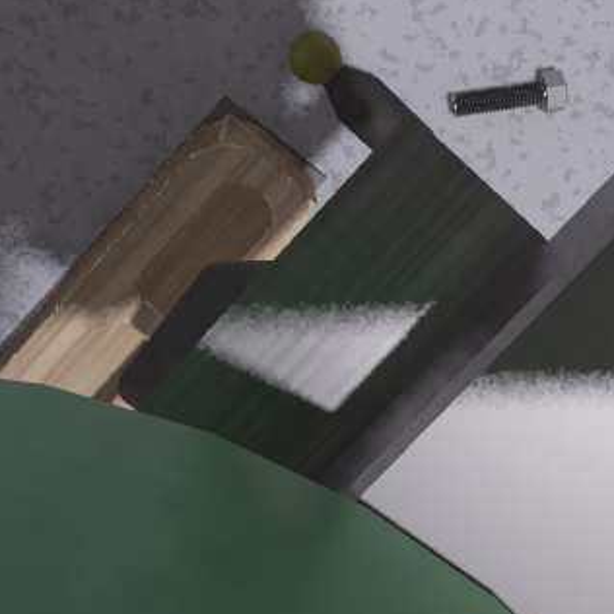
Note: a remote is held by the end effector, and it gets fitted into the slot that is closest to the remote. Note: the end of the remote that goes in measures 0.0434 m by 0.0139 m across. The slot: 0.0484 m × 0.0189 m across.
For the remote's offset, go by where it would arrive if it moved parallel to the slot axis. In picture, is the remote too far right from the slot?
No
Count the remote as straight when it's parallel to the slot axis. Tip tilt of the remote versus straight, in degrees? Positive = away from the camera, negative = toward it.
+27.3°
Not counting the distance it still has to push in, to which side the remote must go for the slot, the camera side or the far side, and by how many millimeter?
To the camera side, 9.7 mm.
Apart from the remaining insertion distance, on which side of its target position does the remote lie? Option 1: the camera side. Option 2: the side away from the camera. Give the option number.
2
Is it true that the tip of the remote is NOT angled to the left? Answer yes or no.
no
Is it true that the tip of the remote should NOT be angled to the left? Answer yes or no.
yes
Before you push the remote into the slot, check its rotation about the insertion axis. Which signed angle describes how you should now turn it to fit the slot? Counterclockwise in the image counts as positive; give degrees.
+2.6°
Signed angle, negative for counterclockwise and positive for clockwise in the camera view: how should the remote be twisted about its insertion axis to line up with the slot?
-2.6°
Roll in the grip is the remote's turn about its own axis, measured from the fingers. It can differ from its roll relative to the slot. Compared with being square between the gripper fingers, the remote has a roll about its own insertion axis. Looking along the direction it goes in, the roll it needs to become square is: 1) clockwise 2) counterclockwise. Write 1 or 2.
2
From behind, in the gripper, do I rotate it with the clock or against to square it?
against
